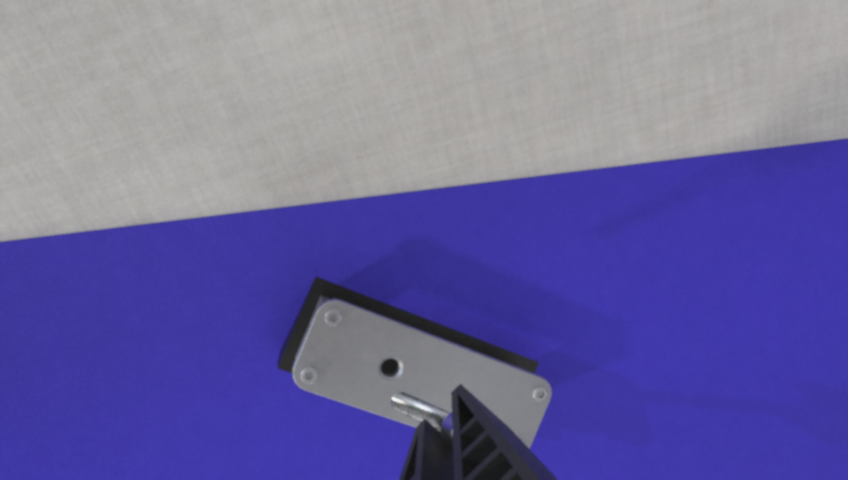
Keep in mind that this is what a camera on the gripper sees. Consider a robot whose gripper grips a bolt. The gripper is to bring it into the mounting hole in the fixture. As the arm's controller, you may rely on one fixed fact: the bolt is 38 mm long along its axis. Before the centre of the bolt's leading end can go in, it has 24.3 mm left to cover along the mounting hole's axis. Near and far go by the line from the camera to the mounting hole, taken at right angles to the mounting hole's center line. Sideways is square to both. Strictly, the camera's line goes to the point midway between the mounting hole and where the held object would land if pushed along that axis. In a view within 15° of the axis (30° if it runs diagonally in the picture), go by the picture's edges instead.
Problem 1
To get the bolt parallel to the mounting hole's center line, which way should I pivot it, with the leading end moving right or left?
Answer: Right
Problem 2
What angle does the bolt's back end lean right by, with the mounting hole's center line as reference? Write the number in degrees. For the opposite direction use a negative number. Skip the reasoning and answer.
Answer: 16
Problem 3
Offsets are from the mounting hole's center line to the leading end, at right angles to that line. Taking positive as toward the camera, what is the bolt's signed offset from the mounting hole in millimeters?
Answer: -1.5 mm
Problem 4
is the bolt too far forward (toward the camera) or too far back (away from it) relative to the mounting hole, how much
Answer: too far back, 1.5 mm
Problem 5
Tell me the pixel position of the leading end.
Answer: (399, 401)
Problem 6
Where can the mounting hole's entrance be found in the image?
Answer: (390, 368)
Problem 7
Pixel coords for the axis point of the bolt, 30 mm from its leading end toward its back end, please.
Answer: (451, 426)
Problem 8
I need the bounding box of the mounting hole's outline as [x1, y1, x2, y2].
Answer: [381, 359, 400, 377]
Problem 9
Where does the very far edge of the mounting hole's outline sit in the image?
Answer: (395, 376)
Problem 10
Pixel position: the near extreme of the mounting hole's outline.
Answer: (386, 360)
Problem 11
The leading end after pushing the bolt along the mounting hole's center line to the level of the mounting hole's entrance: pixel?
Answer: (385, 376)
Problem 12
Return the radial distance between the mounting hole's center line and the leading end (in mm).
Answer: 3.1 mm
